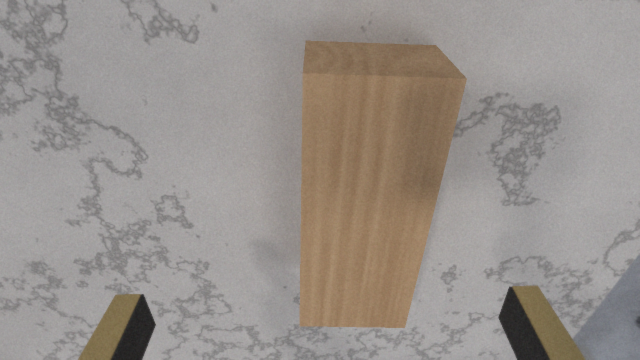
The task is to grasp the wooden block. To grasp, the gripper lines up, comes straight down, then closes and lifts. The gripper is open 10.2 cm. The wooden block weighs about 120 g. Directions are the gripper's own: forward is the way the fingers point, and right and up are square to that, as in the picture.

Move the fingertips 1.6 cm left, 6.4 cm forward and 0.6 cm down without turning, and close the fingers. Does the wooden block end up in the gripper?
No.

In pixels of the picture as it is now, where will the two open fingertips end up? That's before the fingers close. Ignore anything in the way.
(169, 196) and (405, 190)

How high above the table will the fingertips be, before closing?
0.9 cm

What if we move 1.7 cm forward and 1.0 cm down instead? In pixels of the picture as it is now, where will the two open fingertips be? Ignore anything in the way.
(175, 288) and (476, 282)

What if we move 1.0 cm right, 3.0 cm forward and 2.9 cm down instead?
(222, 295) and (482, 289)

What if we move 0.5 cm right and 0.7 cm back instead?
(157, 331) and (530, 324)

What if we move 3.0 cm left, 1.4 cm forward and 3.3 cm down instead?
(106, 338) and (385, 332)

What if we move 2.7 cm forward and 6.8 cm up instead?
(116, 43) and (524, 32)

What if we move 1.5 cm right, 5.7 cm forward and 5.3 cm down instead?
(250, 282) and (461, 278)

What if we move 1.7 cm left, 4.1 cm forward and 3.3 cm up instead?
(114, 142) and (424, 134)
